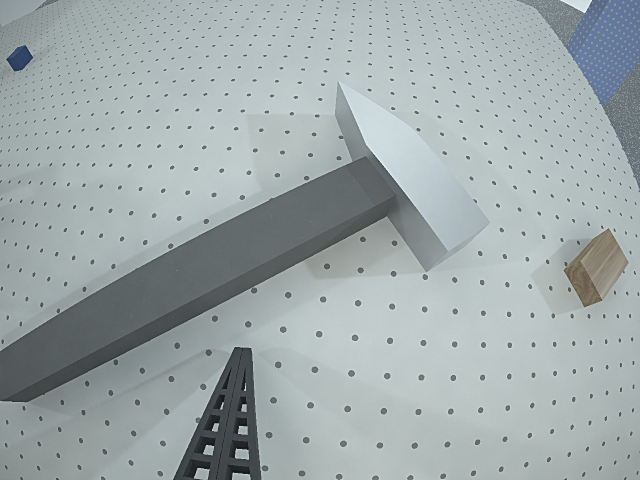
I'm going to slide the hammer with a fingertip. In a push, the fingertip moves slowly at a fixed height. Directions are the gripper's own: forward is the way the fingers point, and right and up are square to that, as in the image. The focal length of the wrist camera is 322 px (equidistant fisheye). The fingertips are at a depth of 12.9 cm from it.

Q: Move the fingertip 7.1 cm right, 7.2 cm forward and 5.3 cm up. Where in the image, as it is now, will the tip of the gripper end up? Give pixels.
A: (392, 176)

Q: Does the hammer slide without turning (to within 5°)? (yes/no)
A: no

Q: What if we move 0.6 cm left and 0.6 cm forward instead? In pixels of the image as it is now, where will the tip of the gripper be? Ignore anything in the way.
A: (231, 339)
